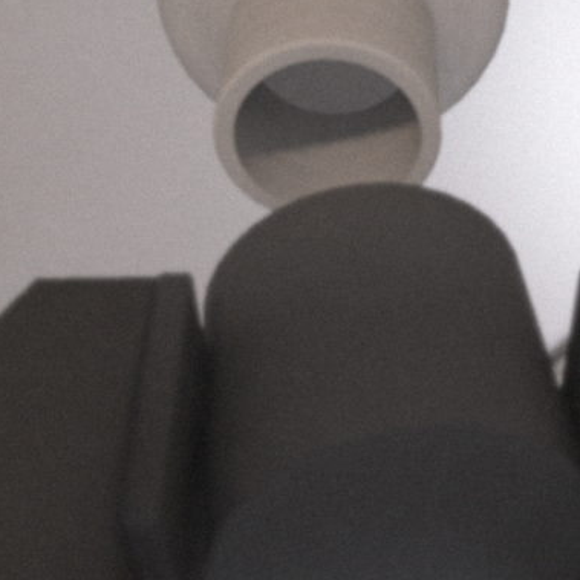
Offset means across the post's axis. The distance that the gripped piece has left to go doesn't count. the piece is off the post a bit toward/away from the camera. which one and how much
away, 8.1 mm
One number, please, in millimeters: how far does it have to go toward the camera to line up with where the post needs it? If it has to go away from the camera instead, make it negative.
+8.1 mm
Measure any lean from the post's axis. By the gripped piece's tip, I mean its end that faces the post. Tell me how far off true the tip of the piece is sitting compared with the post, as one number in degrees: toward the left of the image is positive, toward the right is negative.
6.9°
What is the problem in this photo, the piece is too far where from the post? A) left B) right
B
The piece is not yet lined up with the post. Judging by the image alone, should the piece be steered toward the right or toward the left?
Toward the left
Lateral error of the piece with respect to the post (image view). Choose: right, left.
Right
